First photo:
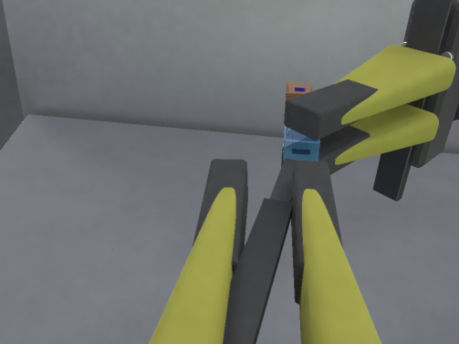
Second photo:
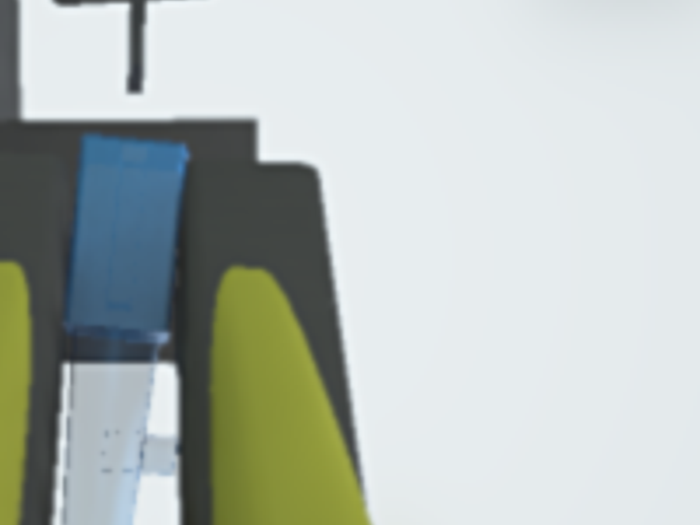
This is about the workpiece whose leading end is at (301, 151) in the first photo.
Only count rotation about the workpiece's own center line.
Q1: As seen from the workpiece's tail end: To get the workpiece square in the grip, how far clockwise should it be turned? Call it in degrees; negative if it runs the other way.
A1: 0

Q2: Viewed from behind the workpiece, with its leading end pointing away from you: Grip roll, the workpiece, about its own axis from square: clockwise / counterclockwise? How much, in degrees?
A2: 0°

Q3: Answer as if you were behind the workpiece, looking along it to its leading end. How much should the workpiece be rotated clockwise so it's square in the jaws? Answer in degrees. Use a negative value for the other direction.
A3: 0

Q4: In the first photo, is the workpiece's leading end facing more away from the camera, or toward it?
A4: toward
